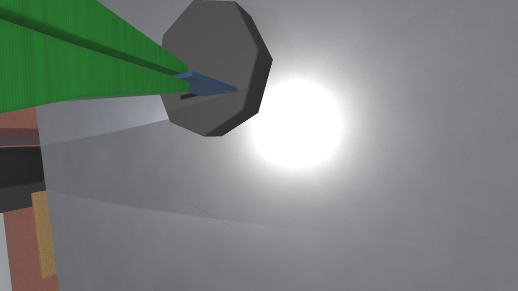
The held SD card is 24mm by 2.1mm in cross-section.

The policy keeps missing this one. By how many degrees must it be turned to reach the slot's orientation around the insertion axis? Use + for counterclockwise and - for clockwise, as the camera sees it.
4°
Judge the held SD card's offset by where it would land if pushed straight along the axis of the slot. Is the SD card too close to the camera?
Yes.
